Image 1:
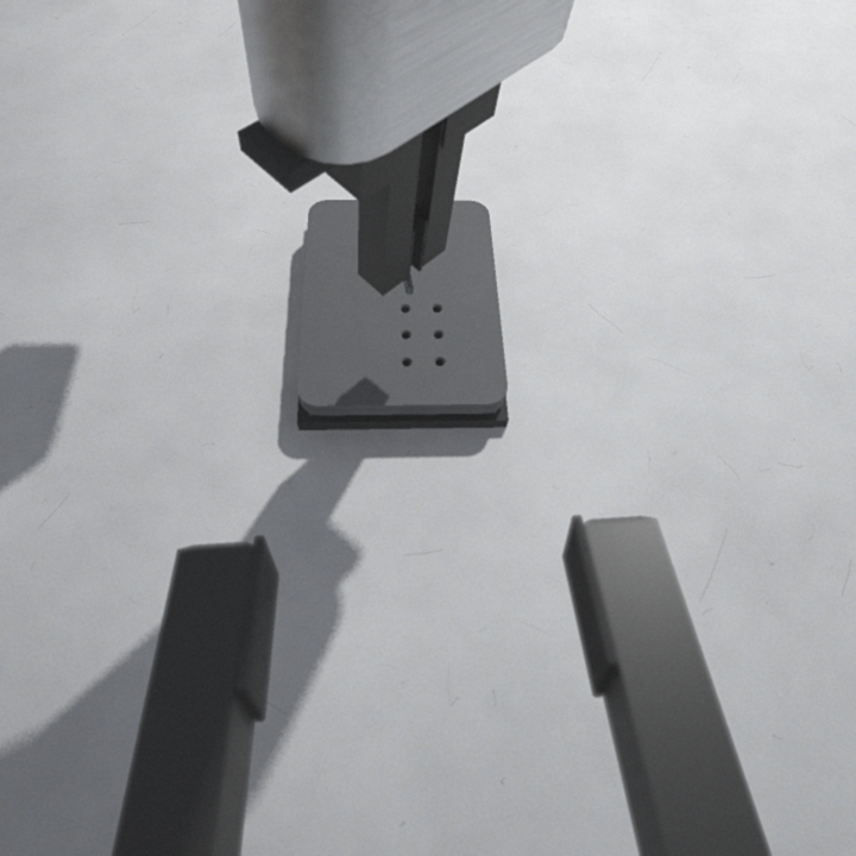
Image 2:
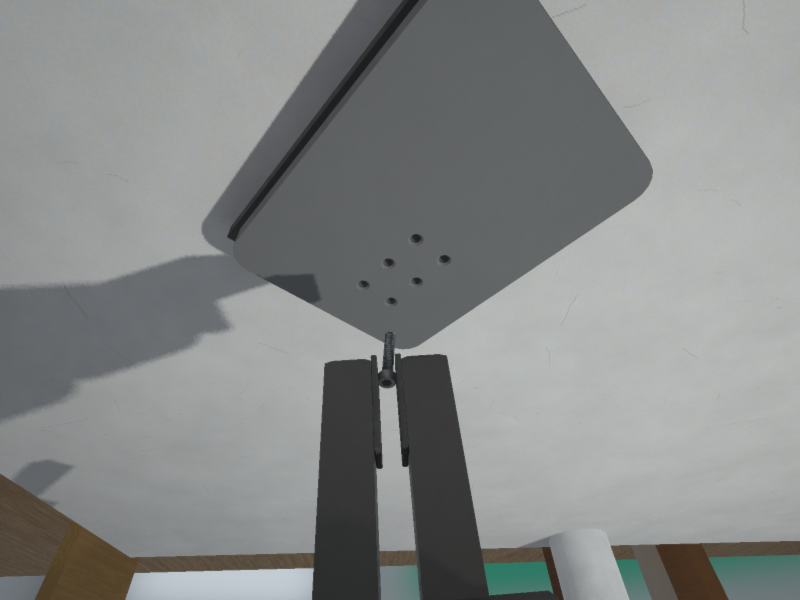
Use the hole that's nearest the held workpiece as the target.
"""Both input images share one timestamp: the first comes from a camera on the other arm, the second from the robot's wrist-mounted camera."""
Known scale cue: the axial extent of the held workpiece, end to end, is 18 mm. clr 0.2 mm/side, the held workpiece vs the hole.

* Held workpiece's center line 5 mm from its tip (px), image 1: (407, 281)
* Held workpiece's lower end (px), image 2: (390, 335)
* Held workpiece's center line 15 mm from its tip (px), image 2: (387, 375)
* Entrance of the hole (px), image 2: (388, 263)
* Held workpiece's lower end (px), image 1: (410, 291)
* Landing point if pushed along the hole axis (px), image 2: (387, 268)
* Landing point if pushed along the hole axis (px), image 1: (409, 338)
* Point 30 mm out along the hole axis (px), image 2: (391, 336)
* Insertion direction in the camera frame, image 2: [-0.04, -0.72, 0.70]
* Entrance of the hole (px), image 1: (405, 334)
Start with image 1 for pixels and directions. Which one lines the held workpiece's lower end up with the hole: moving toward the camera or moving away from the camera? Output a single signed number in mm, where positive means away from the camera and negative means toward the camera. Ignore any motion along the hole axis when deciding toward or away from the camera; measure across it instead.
1.6
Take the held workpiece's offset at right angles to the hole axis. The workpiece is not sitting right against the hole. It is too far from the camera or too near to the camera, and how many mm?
Too near to the camera, by 1.6 mm.
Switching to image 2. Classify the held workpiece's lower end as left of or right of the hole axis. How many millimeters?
Left, 0.2 mm
